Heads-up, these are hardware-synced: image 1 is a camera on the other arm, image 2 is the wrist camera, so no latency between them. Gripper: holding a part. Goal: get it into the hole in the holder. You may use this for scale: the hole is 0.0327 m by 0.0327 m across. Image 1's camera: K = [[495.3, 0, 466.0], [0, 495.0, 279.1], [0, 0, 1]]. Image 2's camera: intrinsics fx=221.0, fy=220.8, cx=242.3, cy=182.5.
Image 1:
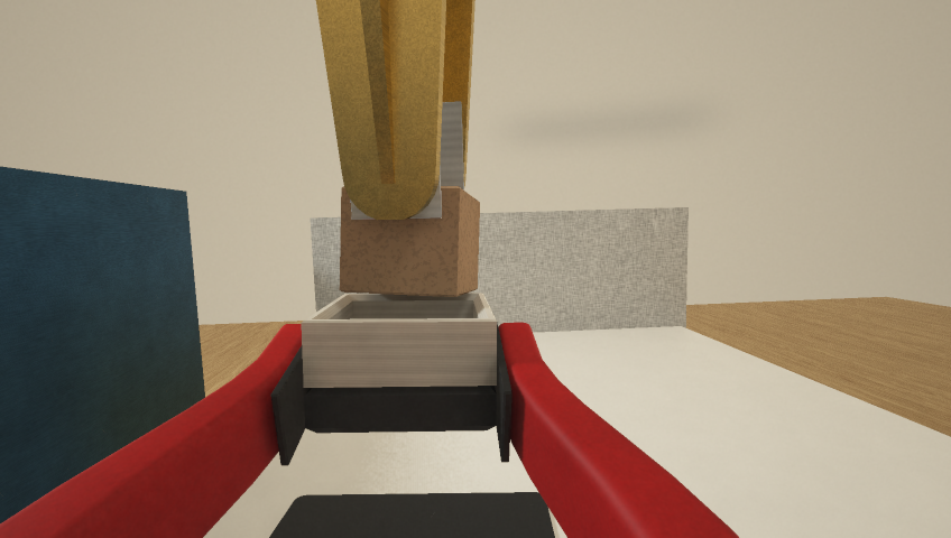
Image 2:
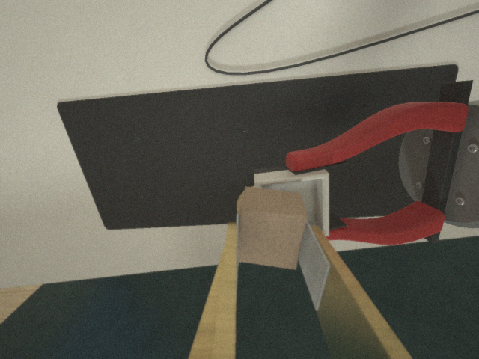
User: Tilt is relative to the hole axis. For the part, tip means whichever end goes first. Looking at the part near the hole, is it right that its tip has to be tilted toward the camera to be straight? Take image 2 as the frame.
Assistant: Yes
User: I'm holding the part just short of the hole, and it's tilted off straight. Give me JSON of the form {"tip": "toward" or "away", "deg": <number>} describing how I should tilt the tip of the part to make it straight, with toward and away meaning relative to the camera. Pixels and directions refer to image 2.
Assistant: {"tip": "toward", "deg": 2}
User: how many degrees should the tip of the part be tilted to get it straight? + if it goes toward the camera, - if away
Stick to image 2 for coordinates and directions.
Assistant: +2°
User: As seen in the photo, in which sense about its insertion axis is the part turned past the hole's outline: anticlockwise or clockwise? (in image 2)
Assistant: clockwise
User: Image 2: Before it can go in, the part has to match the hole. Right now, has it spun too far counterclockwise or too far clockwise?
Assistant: clockwise
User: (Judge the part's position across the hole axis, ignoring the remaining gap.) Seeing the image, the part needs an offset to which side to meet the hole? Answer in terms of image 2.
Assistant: The right
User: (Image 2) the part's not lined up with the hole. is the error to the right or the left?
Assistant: to the left
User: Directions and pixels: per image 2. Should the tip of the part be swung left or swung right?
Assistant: It should be swung left.
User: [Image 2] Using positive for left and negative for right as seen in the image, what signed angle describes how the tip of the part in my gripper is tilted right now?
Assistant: -4°
